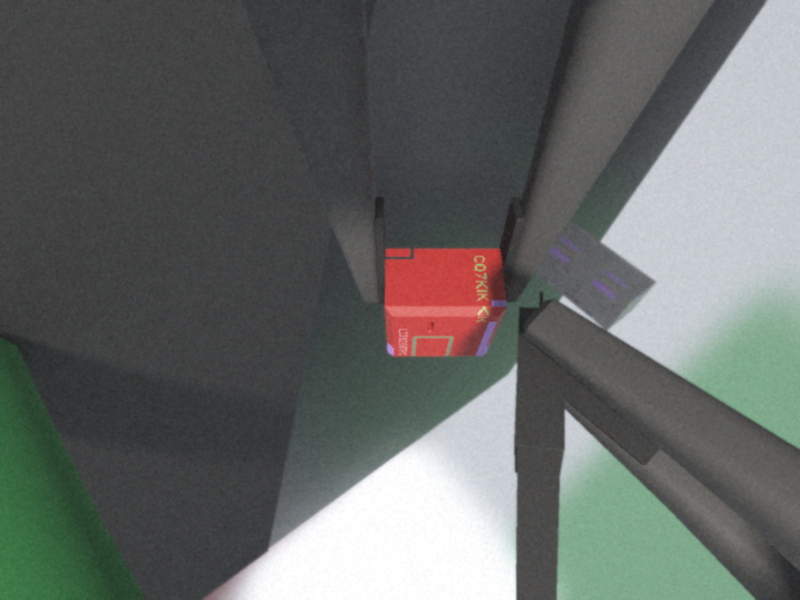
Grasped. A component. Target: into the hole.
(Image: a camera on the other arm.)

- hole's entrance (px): (430, 327)
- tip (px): (541, 298)
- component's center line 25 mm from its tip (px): (539, 406)
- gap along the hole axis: 0.1 cm
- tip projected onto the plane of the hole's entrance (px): (540, 295)
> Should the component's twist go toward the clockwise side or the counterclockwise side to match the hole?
clockwise
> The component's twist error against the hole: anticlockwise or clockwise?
The twist error is anticlockwise.
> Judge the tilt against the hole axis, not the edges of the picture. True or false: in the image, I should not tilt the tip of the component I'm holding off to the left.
False
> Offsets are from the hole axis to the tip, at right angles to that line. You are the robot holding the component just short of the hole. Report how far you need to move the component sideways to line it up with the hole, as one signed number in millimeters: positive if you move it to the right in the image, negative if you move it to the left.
-25 mm
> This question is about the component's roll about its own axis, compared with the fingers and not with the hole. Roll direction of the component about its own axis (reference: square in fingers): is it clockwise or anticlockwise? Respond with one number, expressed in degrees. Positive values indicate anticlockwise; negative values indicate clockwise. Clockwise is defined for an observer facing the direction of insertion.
2
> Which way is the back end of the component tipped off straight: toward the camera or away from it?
The back end is tipped toward the camera.
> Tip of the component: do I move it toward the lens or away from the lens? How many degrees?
Toward the lens, 12°
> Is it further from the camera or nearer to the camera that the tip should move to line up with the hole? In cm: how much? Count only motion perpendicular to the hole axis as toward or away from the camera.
1.2 cm further
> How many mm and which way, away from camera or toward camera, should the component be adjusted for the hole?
12 mm away from the camera.
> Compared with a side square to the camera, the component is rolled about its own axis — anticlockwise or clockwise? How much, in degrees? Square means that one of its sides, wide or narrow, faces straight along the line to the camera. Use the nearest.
1 degree clockwise
